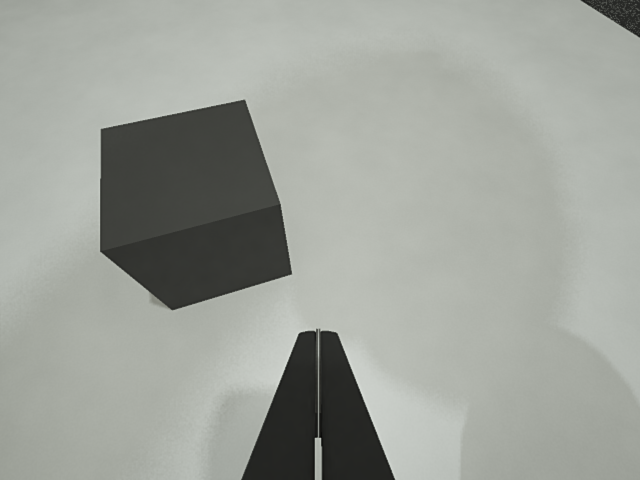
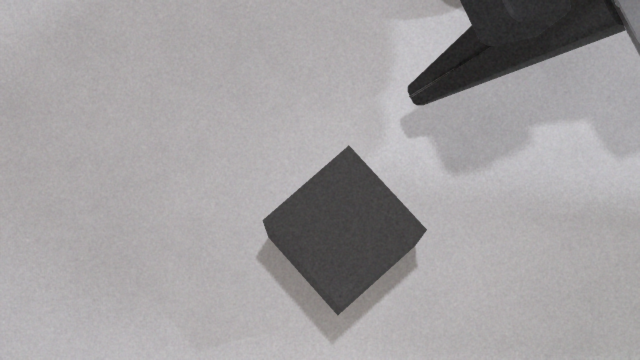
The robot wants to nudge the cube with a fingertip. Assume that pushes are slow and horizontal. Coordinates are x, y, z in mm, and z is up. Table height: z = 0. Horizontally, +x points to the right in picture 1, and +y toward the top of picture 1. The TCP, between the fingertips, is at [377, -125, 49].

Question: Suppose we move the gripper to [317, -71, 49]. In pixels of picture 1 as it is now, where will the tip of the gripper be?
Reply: [167, 199]

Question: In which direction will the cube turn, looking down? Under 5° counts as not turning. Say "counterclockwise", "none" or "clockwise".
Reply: clockwise
